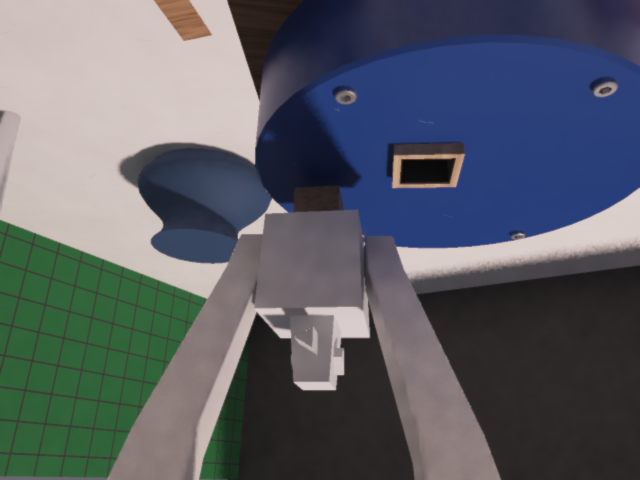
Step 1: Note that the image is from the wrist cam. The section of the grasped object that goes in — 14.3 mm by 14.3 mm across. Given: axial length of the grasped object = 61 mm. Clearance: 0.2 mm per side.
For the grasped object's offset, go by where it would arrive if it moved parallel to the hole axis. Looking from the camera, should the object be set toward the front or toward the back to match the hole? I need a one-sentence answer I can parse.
It should be set toward the front.

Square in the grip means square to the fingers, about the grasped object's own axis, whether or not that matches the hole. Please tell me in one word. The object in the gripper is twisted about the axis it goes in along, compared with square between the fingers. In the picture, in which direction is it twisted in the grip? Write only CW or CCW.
CCW

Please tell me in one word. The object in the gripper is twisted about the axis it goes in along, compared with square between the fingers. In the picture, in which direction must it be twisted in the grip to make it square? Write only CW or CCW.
CW

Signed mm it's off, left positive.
33.1 mm

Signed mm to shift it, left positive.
-33.1 mm
